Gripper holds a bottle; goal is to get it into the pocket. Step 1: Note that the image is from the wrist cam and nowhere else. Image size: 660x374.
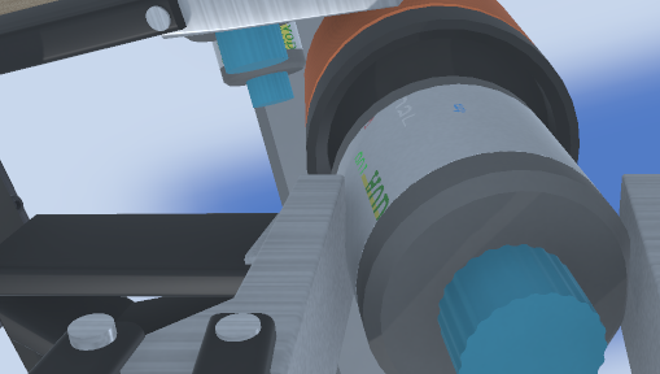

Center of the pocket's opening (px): (446, 156)
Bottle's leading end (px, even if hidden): (442, 180)
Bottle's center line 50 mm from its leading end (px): (530, 350)
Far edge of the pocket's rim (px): (480, 253)
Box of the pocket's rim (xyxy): [328, 41, 559, 260]
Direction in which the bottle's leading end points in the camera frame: [-0.26, -0.49, 0.84]
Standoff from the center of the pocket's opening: 6 mm
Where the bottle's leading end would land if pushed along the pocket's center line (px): (437, 168)
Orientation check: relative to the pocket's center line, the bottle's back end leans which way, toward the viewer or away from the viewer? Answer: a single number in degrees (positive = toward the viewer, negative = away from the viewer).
-4
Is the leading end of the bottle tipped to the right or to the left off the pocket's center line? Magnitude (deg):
Left, 4°
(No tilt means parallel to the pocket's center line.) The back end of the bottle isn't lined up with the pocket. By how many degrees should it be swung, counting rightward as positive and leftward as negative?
-4°
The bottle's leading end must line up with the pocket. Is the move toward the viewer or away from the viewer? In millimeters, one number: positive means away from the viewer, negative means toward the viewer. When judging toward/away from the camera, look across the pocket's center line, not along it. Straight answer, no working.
-2
